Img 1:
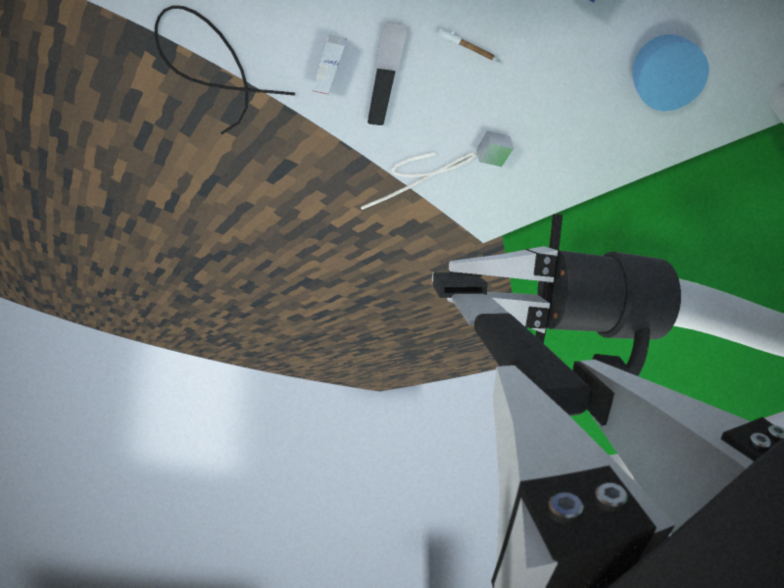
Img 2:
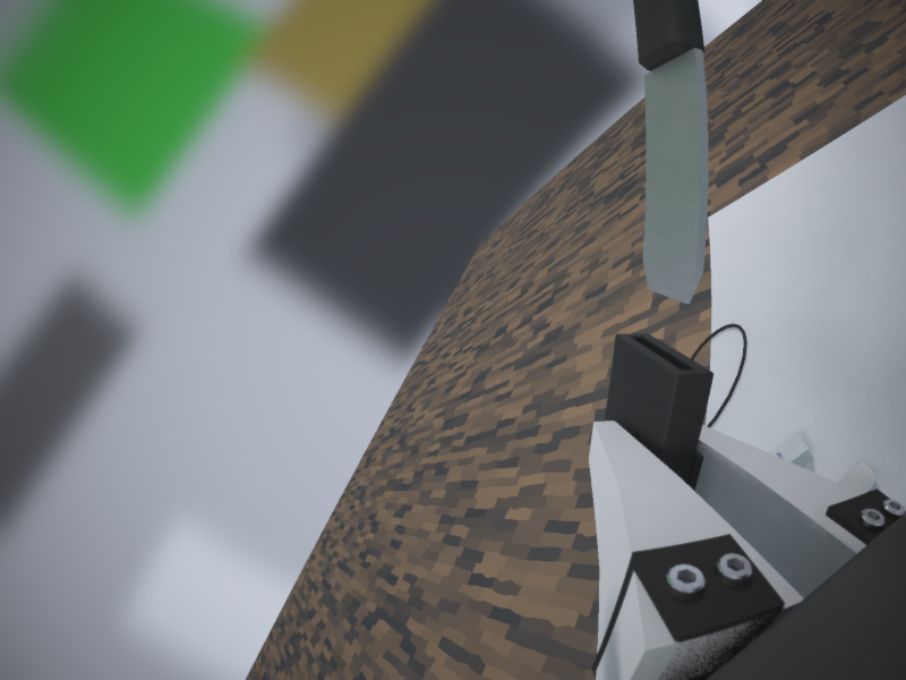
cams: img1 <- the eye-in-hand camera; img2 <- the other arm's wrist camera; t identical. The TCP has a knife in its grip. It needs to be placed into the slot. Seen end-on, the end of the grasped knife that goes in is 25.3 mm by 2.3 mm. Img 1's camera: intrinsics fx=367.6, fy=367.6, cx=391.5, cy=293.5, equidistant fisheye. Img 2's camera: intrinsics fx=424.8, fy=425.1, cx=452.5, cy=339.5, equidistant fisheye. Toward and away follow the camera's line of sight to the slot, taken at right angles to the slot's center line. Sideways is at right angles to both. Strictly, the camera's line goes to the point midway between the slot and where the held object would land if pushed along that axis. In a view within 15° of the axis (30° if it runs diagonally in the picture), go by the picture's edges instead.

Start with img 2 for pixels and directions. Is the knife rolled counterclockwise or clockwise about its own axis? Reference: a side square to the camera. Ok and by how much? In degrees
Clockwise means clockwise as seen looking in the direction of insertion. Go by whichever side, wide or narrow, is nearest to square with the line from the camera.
33 degrees counterclockwise

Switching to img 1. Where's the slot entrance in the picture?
[463, 289]

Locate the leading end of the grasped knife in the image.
[468, 294]

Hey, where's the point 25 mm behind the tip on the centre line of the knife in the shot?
[477, 304]

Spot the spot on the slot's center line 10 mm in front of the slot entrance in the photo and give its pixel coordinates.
[466, 293]

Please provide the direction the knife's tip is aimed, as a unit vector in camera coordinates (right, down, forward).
[-0.02, -0.23, 0.97]

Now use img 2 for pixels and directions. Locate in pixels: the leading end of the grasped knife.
[667, 296]

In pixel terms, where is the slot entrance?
[660, 351]

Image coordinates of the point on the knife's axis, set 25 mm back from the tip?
[674, 196]

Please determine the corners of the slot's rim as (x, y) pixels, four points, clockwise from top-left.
[631, 336], [643, 336], [695, 368], [681, 369]

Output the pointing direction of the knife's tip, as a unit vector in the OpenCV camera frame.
[0.00, 0.96, 0.28]

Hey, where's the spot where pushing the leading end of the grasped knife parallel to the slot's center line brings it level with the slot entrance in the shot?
[660, 351]

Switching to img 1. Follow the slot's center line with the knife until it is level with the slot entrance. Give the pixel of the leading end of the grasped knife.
[463, 289]
